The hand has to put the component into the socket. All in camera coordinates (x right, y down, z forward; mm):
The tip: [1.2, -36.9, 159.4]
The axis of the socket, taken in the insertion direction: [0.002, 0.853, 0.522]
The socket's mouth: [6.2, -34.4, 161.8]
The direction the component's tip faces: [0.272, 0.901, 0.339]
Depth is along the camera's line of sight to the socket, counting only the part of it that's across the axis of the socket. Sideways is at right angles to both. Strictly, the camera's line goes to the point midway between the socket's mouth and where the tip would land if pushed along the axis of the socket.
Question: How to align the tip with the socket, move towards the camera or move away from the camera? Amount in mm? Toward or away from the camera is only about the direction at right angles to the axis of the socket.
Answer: 0.8 mm away
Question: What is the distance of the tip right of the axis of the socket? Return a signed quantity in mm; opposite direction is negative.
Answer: -5.0
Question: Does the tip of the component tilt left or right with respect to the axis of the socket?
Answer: Right
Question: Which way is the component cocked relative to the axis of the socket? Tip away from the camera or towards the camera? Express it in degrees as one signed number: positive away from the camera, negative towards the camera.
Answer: -11
